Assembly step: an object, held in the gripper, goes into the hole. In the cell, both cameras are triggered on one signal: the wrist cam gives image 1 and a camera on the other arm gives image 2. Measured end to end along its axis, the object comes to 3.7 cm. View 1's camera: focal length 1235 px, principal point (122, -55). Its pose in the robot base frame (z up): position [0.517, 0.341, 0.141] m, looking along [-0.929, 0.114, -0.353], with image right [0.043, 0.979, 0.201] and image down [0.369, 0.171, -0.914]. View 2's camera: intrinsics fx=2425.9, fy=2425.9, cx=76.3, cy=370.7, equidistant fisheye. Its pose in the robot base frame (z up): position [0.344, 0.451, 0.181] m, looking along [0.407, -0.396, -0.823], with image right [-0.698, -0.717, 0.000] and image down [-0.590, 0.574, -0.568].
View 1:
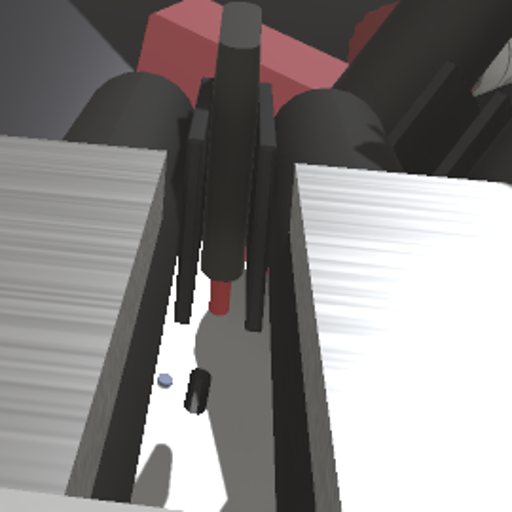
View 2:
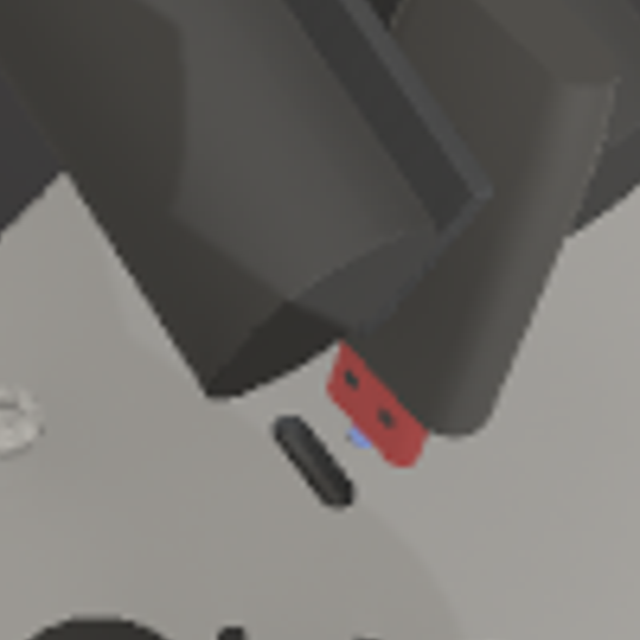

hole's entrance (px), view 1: (197, 390)
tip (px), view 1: (219, 296)
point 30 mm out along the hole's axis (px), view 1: (256, 184)
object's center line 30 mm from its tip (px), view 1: (237, 76)
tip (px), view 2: (371, 423)
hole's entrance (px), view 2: (313, 461)
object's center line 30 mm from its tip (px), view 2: (492, 92)
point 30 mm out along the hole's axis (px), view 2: (353, 189)
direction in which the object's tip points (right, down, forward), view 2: [-0.14, 0.63, 0.76]
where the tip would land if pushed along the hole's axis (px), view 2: (355, 510)
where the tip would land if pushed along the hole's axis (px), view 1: (200, 365)
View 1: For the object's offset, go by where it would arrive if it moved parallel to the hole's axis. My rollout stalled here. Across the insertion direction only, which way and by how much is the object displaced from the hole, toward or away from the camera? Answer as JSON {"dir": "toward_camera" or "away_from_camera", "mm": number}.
{"dir": "away_from_camera", "mm": 4.8}
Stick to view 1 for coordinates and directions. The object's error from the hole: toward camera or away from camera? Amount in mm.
Away from camera, 4.8 mm.
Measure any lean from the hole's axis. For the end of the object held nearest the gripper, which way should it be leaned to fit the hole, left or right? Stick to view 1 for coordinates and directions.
right
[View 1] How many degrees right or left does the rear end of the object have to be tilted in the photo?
9° right.
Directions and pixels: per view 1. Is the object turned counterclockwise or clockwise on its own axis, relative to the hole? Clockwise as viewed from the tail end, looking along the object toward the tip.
counterclockwise
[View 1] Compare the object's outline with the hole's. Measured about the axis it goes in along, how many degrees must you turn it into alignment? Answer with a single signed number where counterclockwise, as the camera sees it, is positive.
-4 degrees
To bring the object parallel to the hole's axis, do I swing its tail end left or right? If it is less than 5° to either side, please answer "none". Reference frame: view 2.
left
